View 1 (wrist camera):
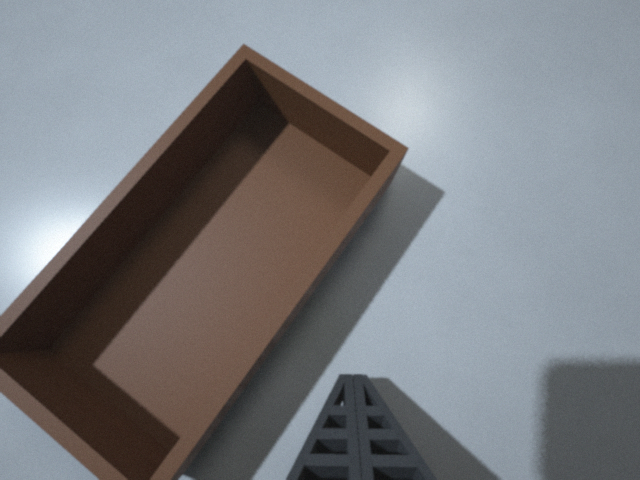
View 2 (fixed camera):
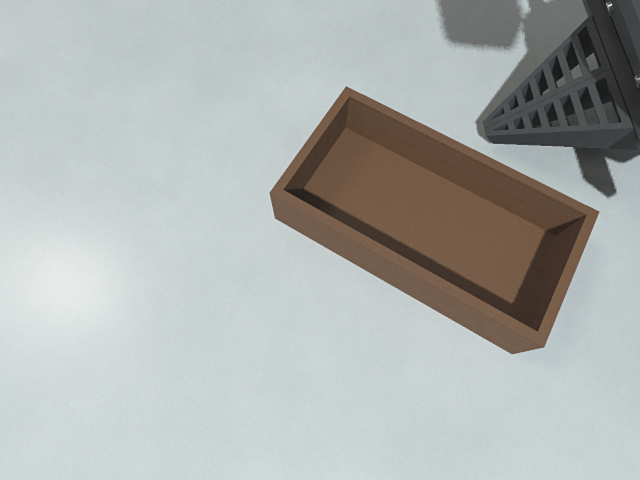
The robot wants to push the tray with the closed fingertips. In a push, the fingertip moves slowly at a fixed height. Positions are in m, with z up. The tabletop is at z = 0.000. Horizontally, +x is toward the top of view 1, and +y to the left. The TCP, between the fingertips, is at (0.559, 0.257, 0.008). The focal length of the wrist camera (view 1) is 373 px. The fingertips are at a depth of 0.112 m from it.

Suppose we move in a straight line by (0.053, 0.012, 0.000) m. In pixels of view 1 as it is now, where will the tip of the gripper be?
(312, 213)

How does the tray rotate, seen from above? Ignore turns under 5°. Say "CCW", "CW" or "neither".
CCW
